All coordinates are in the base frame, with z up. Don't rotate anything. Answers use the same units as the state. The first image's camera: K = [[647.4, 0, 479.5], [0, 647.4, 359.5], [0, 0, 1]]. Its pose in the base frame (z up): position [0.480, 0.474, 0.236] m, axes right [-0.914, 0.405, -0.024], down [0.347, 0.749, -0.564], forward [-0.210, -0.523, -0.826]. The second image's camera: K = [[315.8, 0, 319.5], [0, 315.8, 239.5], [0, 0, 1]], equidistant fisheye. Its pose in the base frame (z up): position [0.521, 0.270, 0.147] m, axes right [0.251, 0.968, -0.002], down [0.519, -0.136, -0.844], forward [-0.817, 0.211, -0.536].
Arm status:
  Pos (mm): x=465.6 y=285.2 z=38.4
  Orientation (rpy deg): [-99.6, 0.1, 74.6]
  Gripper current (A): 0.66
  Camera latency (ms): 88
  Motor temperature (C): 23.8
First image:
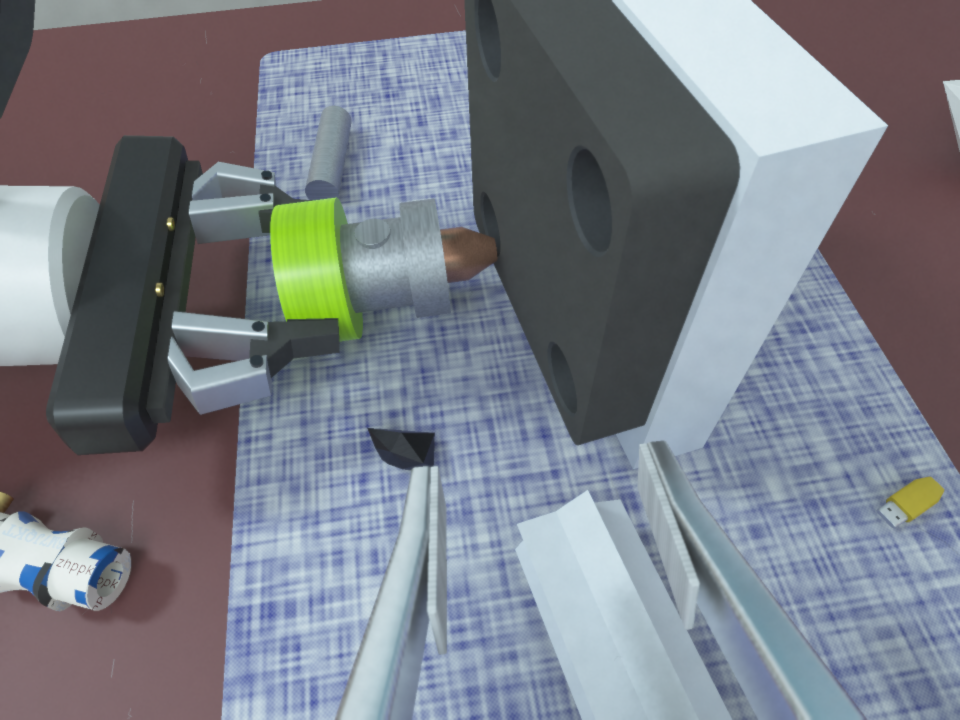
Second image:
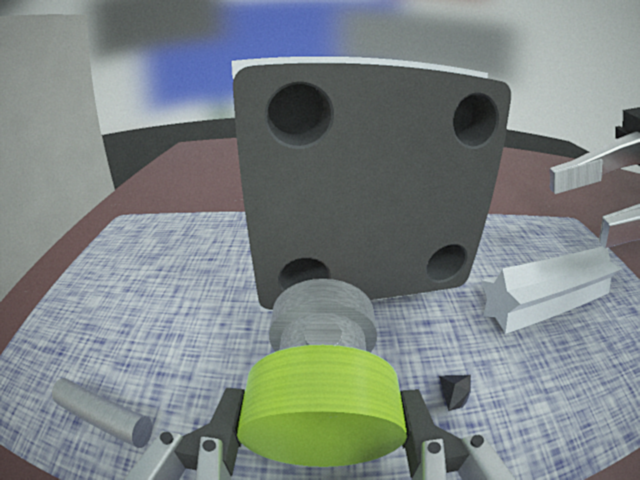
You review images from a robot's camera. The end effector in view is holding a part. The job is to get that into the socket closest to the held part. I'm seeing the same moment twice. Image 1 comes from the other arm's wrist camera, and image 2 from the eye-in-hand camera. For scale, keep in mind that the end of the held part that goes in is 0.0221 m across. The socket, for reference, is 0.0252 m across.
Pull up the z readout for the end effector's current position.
38.4 mm
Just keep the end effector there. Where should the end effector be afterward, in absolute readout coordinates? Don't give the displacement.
x=465.6 y=285.2 z=38.4
